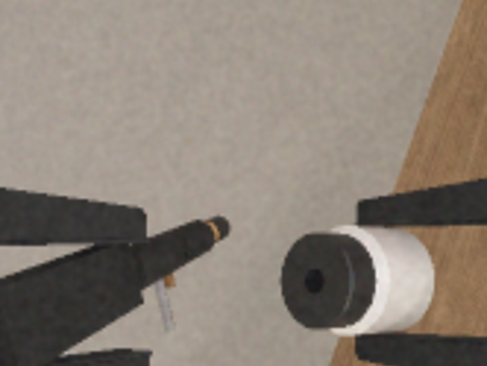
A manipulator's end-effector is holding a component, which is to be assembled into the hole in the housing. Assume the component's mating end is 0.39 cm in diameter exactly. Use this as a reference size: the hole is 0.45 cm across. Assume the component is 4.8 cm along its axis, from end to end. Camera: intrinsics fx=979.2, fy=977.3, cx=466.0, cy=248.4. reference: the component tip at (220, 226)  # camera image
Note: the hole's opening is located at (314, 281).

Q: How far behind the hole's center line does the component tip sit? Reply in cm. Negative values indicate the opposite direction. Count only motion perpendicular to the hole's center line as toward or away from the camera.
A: 0.38
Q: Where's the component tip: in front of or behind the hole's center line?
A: Behind
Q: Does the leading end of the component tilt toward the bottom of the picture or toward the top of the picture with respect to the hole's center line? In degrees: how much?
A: 17 deg up
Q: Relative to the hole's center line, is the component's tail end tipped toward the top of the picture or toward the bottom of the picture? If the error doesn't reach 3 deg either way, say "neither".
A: Down
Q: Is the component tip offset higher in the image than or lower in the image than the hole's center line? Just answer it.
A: Higher
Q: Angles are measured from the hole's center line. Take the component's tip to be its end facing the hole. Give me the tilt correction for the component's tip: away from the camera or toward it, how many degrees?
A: Toward the camera, 13°
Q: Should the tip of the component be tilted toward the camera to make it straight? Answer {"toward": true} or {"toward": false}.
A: {"toward": true}
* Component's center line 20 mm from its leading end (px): (142, 263)
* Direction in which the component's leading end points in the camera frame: [0.34, -0.29, 0.90]
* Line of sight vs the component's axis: 37 deg
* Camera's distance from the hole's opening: 17.5 cm
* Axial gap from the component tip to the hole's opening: 1.84 cm
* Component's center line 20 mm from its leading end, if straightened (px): (115, 222)
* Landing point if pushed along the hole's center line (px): (299, 230)
